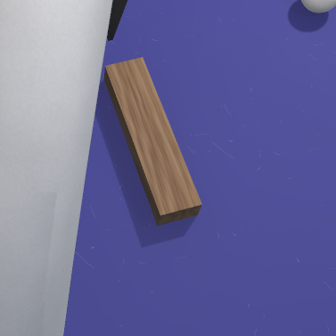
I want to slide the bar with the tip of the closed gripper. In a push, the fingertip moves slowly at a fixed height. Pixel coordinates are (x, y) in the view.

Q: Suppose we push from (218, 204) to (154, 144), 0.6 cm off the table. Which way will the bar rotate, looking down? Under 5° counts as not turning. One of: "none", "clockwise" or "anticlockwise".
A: clockwise
